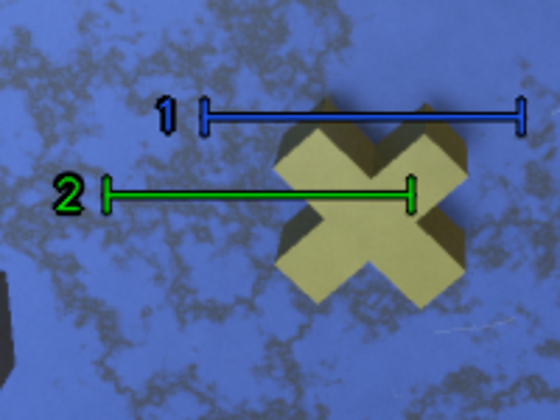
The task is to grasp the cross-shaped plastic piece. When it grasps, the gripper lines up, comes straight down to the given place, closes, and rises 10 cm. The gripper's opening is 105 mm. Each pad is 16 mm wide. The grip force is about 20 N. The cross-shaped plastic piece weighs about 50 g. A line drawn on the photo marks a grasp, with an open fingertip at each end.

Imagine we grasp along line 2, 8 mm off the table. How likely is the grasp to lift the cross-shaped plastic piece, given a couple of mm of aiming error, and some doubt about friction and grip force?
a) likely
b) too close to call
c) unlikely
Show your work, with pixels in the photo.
Open fingertips: (106, 195) and (411, 195)
Way in: a finger hits the cross-shaped plastic piece at (409, 216).
Answer: c
